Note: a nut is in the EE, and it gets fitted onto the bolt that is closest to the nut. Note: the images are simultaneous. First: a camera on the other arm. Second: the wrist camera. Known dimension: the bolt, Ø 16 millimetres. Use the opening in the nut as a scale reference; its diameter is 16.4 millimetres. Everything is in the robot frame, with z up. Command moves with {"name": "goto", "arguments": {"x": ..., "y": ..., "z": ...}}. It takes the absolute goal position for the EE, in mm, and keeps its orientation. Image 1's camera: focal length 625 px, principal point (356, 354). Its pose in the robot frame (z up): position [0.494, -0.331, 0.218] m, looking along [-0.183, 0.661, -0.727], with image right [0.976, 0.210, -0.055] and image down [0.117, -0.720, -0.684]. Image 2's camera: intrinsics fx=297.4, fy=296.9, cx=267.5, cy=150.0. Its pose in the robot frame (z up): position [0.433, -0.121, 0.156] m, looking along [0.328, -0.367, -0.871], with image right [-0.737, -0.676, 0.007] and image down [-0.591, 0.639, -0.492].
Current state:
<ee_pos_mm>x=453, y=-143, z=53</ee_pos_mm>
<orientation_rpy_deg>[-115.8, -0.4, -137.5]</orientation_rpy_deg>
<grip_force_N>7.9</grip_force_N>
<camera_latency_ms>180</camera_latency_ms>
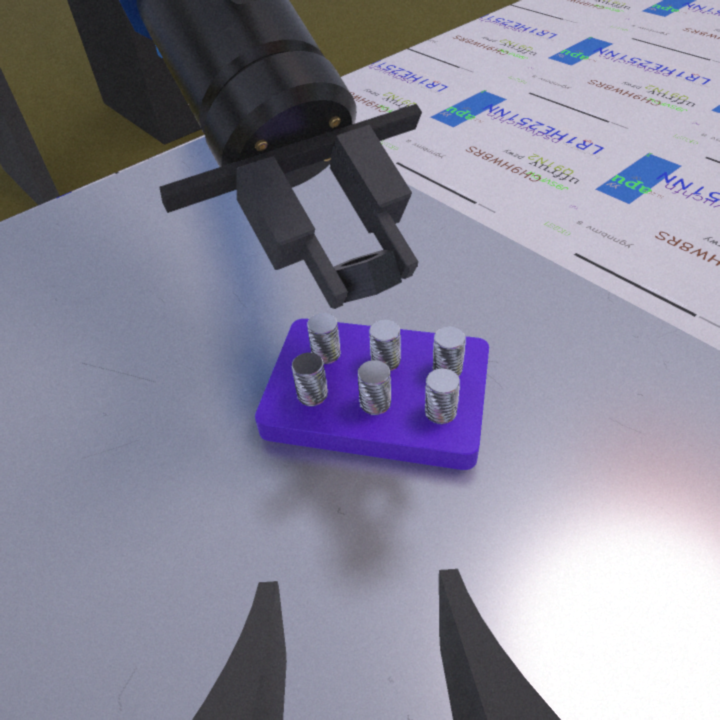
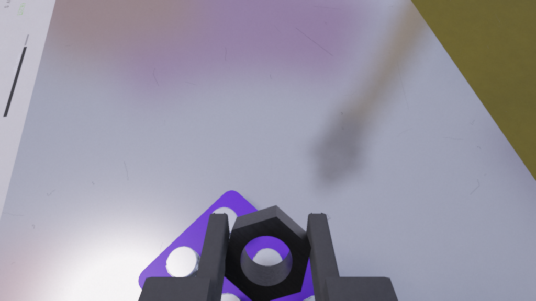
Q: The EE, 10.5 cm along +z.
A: {"name": "goto", "arguments": {"x": 453, "y": -143, "z": 158}}
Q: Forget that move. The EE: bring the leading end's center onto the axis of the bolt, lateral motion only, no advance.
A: {"name": "goto", "arguments": {"x": 453, "y": -144, "z": 53}}
